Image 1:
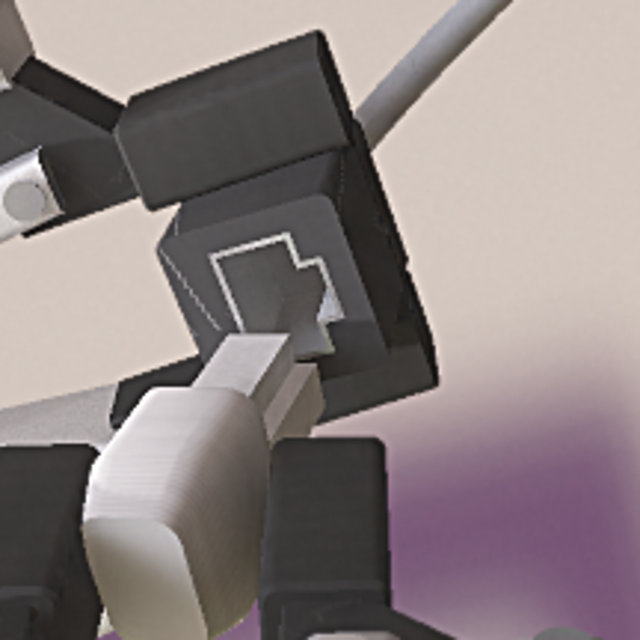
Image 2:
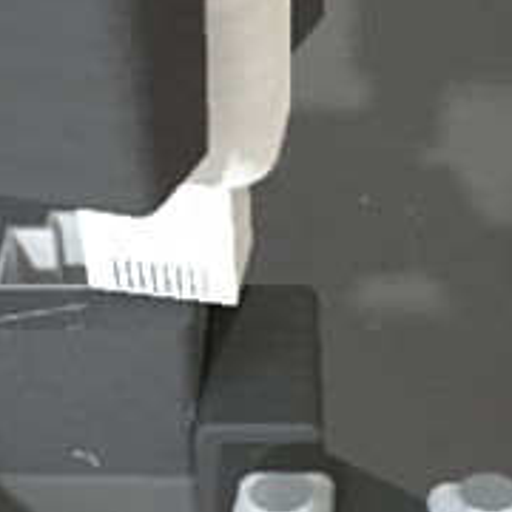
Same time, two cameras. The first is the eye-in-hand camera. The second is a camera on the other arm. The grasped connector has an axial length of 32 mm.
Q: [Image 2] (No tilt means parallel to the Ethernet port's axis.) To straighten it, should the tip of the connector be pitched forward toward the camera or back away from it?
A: The tip should be pitched forward toward the camera.
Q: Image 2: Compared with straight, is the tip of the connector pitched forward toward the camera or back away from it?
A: The tip is pitched back away from the camera.
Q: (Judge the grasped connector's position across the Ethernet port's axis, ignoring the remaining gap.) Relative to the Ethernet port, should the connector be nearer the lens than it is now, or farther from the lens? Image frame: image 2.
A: Farther
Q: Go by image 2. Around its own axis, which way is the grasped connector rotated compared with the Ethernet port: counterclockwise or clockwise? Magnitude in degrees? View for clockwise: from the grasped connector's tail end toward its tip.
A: clockwise, 10°
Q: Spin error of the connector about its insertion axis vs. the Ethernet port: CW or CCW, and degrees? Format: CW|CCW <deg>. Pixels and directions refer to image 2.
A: CW 10
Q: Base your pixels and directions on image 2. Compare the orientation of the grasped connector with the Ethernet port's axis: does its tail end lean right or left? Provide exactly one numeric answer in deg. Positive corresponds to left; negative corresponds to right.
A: 2
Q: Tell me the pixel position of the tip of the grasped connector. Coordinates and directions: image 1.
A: [270, 383]
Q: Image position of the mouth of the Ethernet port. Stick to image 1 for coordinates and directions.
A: [272, 303]
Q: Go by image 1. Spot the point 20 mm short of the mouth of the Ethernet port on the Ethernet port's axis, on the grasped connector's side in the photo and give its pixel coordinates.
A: [233, 406]
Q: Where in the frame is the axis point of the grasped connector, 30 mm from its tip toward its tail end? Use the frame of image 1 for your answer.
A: [155, 567]
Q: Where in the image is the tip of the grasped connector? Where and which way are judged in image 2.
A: [172, 266]
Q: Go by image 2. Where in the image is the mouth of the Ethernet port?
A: [80, 256]
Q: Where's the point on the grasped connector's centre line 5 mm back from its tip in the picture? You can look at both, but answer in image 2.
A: [167, 222]
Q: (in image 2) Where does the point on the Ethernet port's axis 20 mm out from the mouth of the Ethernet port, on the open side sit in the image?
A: [56, 41]
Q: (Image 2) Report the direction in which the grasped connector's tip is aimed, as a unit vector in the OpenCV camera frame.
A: [0.01, 0.65, 0.76]
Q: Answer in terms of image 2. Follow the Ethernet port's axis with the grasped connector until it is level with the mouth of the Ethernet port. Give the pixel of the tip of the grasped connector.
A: [173, 278]
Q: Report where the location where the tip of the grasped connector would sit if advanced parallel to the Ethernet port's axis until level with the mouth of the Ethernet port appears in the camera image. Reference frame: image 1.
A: [272, 377]
